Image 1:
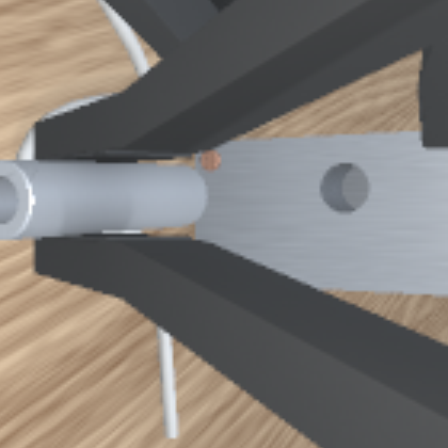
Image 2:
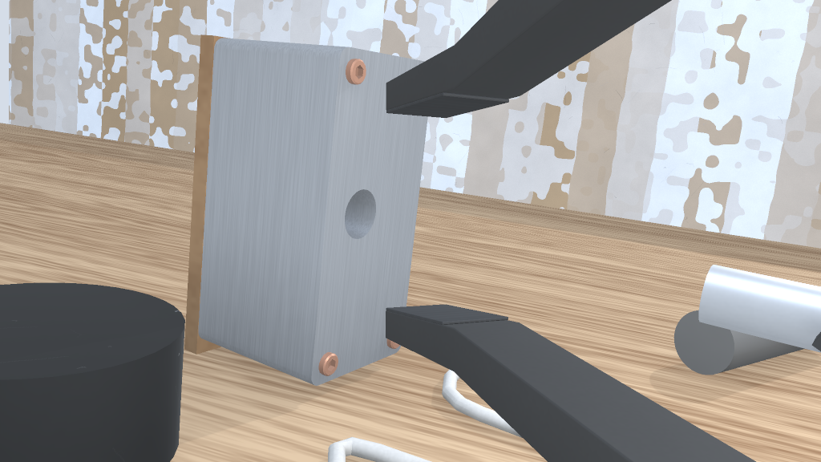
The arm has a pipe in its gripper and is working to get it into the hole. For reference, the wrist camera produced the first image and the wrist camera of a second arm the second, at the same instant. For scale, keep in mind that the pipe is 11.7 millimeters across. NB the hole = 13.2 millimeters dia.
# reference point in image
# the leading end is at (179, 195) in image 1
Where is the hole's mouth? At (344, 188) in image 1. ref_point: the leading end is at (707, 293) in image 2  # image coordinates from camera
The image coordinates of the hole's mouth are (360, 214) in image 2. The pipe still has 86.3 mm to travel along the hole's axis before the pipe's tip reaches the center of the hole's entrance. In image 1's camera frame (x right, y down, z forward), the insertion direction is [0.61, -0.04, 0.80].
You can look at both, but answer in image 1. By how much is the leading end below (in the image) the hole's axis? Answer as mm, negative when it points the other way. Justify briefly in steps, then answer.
Leading end at (179, 195), hole at (344, 188)
Gap along the axis ≈ 86.3 mm
Pushed straight in, it lands at (344, 191)
Its miss has a component of 3.3 px toward the bottom of the picture
Scale that way ≈ 3.79 px/mm
Offset = 3.3 / 3.79 = 0.9 mm
So: 0.9
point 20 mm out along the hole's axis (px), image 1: (315, 188)
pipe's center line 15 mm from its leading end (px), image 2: (791, 312)
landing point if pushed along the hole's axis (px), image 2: (362, 213)
